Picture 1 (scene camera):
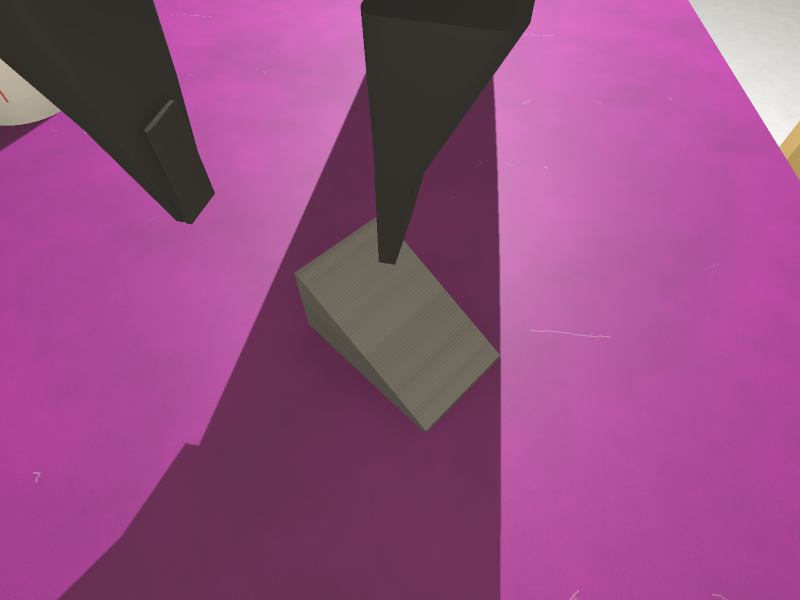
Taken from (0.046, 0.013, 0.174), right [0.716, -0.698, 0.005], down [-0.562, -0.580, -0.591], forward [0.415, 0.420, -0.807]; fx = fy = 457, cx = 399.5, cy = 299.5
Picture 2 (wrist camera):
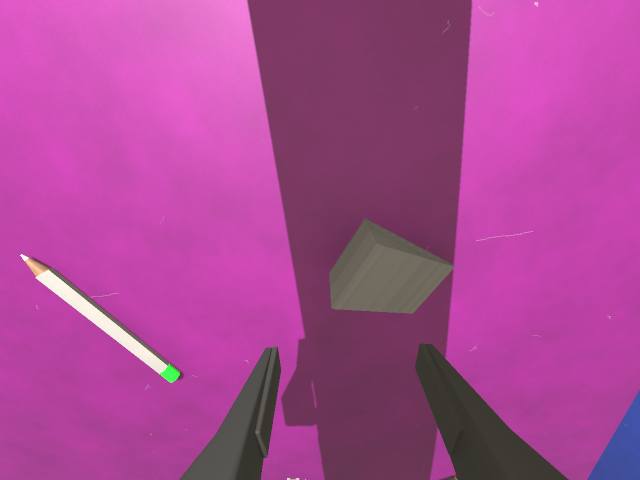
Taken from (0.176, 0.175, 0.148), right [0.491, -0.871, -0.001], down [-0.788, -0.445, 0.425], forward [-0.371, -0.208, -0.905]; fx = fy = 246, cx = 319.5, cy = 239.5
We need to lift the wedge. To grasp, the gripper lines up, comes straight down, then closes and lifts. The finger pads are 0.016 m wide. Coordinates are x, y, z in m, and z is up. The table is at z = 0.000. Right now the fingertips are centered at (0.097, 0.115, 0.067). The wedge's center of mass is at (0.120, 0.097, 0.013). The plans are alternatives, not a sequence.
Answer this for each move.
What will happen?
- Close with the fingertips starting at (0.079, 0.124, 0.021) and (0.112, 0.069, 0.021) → It slips out of the fingers as they lift.
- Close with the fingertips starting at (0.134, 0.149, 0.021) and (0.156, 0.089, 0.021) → A finger catches its edge, and pushes it aside.
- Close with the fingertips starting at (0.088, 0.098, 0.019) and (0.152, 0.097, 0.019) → It's held firmly, and lifts cleanly.
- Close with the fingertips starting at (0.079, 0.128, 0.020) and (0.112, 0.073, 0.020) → It slips out of the fingers as they lift.
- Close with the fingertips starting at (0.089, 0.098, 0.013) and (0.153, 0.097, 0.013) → It's held firmly, and lifts cleanly.
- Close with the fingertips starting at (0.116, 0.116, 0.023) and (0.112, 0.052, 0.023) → A finger hits the wedge on the way in.
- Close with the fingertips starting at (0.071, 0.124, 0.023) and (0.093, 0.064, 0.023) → The fingers miss it, and close on air.
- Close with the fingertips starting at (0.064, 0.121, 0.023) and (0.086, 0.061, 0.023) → The fingers miss it, and close on air.
